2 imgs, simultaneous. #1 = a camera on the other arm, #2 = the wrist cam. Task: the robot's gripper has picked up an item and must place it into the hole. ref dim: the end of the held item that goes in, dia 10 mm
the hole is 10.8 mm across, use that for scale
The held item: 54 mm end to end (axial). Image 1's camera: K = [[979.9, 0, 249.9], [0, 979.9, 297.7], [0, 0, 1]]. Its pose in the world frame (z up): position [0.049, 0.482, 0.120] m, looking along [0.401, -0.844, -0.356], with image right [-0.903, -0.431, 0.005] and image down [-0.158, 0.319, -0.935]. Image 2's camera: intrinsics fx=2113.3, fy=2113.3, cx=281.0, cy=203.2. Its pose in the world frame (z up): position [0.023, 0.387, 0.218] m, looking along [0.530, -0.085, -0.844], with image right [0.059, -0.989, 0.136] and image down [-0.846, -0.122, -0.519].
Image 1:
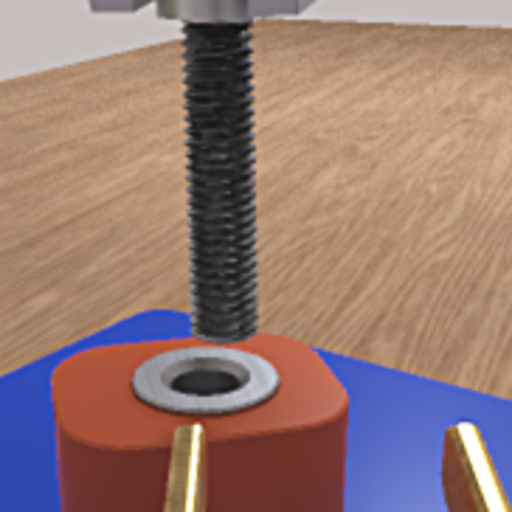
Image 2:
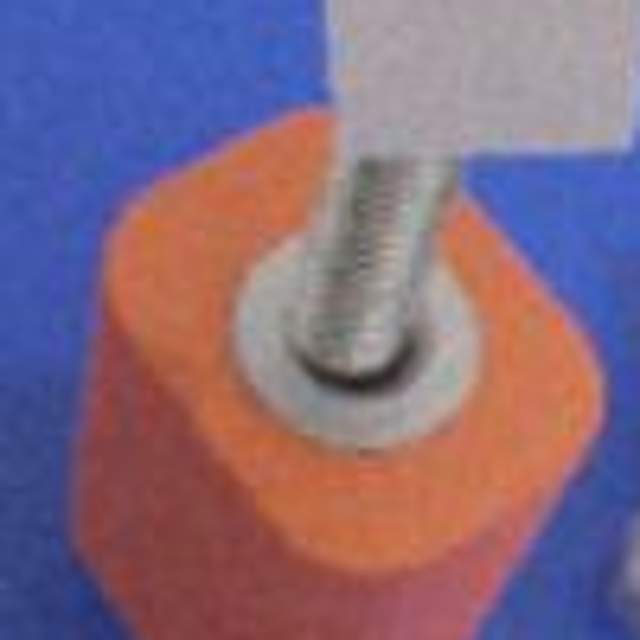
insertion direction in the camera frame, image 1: [-0.01, 0.93, 0.36]
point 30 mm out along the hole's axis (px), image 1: (203, 181)
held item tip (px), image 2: (344, 324)
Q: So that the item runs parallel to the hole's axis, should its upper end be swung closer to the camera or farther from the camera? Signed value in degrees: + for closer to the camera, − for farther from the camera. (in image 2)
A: 1.1
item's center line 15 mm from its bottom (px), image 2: (376, 229)
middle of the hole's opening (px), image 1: (205, 375)
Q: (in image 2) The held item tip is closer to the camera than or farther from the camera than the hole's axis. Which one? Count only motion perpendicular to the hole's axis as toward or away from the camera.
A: closer
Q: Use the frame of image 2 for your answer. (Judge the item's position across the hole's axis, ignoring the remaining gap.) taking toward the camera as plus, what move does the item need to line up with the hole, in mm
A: -4.9 mm
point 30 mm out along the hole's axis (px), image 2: (423, 145)
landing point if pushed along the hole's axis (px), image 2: (328, 373)
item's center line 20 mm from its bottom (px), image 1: (221, 196)
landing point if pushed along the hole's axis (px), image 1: (224, 387)
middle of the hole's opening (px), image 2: (357, 331)
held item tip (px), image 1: (224, 331)
